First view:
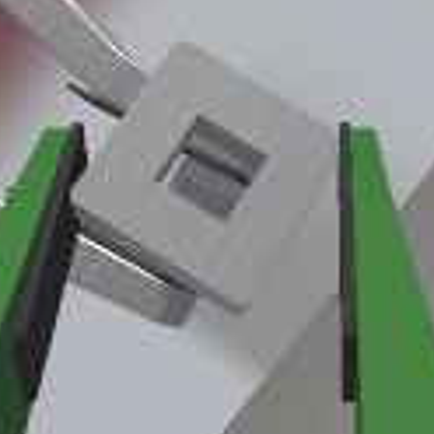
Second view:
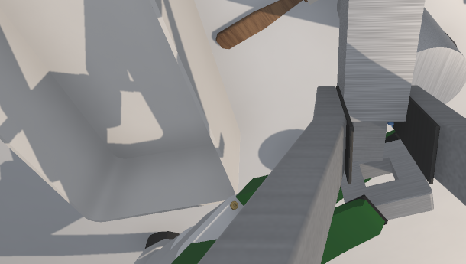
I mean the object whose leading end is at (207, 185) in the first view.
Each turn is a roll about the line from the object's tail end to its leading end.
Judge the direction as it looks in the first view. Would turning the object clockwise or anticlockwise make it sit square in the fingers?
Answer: Anticlockwise

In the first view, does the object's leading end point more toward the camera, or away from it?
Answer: Away

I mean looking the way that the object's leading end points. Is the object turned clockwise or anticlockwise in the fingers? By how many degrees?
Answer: 30° clockwise

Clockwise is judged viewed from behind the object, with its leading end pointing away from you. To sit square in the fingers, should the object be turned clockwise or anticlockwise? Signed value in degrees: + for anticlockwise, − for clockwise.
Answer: 30
